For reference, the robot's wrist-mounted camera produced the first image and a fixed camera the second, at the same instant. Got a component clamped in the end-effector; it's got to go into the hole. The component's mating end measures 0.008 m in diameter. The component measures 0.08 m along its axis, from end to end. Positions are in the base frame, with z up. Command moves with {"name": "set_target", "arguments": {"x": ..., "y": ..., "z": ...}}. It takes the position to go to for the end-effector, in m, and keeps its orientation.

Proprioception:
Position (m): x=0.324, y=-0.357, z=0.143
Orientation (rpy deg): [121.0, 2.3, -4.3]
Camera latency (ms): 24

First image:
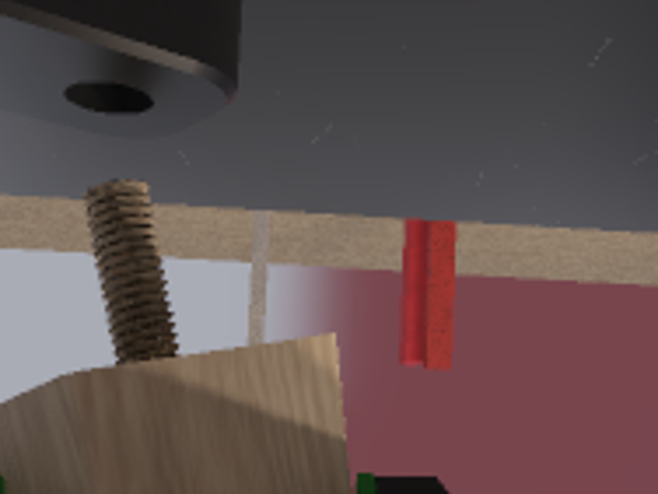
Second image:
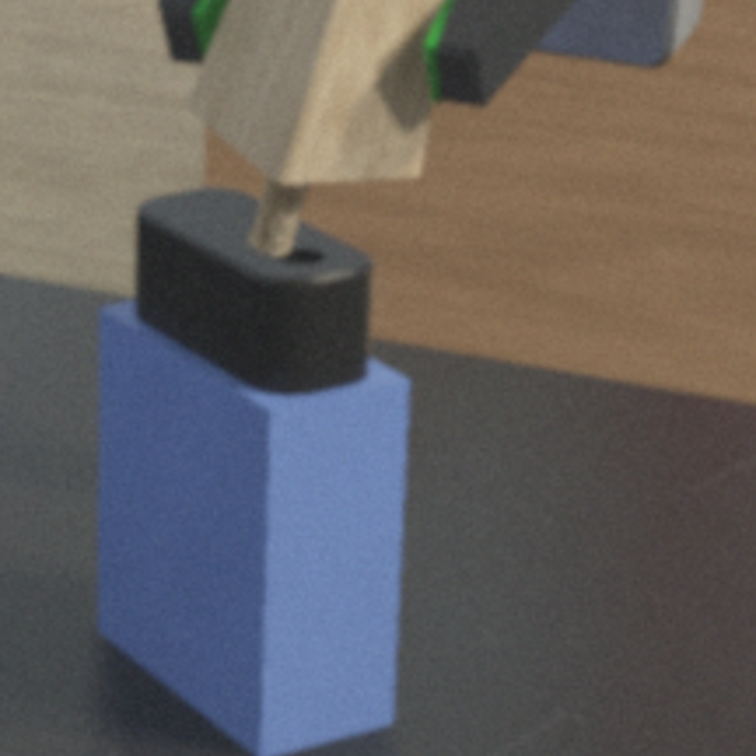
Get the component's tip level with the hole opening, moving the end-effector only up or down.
{"name": "set_target", "arguments": {"x": 0.324, "y": -0.357, "z": 0.137}}
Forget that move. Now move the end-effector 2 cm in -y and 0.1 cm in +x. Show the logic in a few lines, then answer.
Now at x=0.324, y=-0.357, z=0.143
Move by x=0.001, y=-0.020, z=0.000
x: 0.324 + 0.001 = 0.325
y: -0.357 - 0.020 = -0.377
z: 0.143 + 0.000 = 0.143
Final answer: {"name": "set_target", "arguments": {"x": 0.325, "y": -0.377, "z": 0.143}}
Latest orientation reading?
[121.0, 2.3, -4.3]
